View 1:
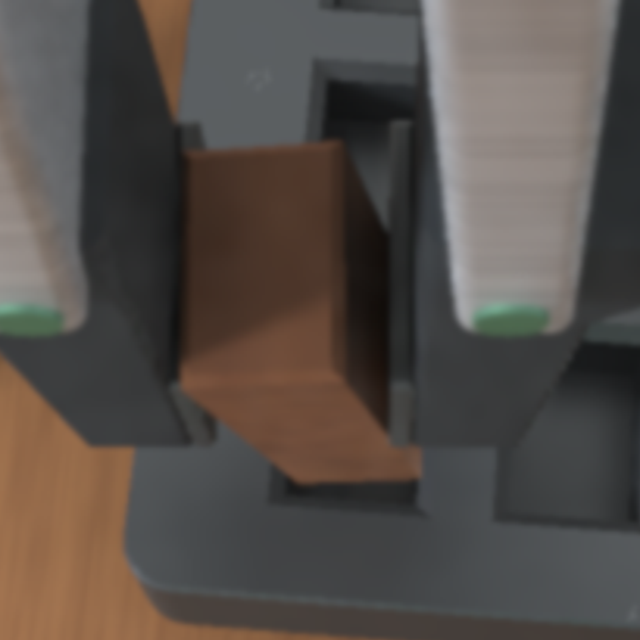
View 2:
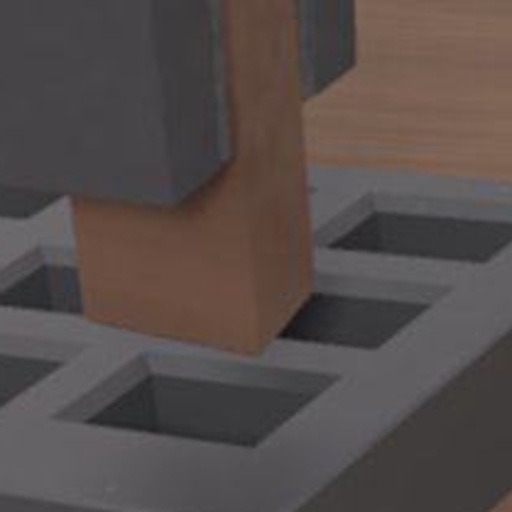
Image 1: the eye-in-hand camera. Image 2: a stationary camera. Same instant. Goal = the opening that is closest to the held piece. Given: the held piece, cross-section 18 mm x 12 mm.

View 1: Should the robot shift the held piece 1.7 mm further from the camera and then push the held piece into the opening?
Not yet. Swing the held piece's rear end 9° to the right and 7° further from the camera, pivoting on its tip. Turn it 4° clockwise, as seen from its rear end. Then make that move, and push it straight in.

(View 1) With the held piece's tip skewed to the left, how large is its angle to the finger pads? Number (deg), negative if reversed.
-9
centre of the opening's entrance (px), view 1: [358, 405]
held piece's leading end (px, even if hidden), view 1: [360, 391]
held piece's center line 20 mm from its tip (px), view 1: [322, 342]
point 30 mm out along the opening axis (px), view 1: [355, 290]
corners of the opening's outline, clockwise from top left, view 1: [301, 313], [430, 323], [417, 501], [283, 490]
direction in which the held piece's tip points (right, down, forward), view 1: [0.16, 0.15, 0.97]
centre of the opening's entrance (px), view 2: [196, 397]
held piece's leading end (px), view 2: [201, 310]
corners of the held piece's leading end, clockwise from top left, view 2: [148, 266], [304, 297], [256, 357], [97, 323]
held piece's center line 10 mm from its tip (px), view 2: [191, 219]
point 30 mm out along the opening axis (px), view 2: [153, 96]
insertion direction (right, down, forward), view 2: [0.14, 0.92, 0.36]
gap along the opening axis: 8.9 mm
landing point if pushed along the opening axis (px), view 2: [213, 397]
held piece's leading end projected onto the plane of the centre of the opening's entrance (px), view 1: [360, 421]
